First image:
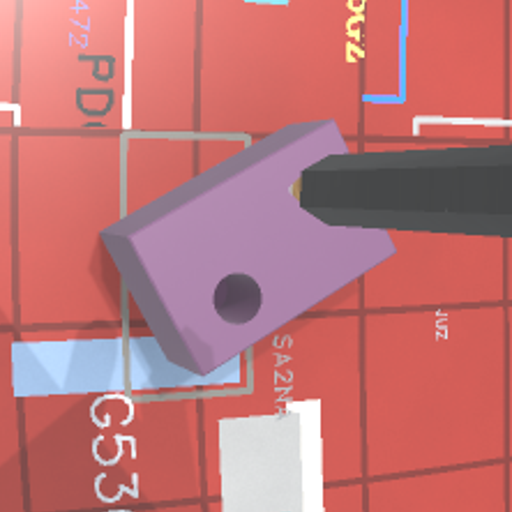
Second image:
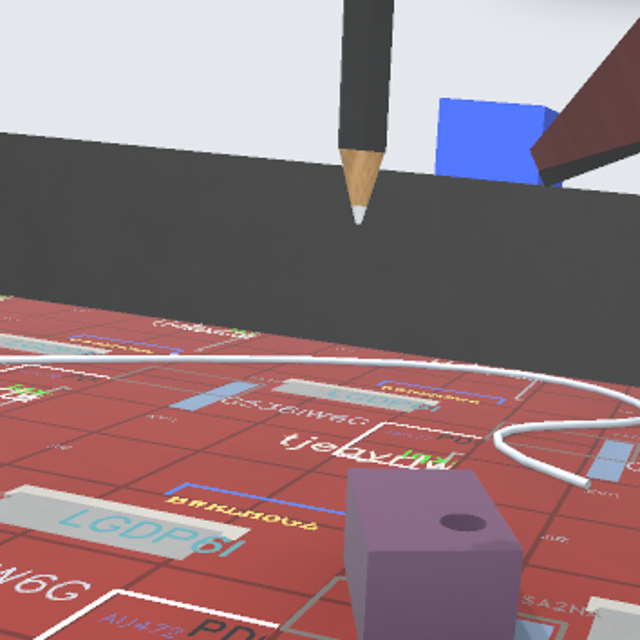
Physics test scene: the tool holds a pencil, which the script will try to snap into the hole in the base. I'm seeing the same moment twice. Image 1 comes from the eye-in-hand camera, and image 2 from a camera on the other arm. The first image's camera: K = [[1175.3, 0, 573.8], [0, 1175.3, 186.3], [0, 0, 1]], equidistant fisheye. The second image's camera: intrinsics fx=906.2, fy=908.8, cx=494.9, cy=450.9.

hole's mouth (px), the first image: (237, 298)
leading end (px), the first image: (292, 189)
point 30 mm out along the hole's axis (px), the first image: (288, 311)
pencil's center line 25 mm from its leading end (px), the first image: (357, 190)
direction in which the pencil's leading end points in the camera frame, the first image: [-0.59, 0.00, 0.80]
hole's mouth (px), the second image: (463, 522)
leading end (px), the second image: (358, 223)
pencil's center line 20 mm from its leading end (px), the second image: (363, 124)
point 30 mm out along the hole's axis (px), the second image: (473, 403)
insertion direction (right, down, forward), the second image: [-0.09, 0.95, 0.29]
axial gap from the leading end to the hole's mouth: 69.1 mm
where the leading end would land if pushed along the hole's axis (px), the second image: (344, 525)
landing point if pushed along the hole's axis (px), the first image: (172, 189)
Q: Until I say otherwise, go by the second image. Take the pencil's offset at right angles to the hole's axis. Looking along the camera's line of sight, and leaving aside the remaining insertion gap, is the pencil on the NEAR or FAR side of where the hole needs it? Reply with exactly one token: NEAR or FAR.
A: NEAR
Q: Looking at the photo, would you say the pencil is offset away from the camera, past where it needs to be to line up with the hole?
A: No
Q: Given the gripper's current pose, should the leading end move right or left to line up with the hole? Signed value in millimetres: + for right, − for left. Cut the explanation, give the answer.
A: 28.3
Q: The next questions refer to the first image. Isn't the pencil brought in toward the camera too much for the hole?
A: Yes
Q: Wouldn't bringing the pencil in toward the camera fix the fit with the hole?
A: No
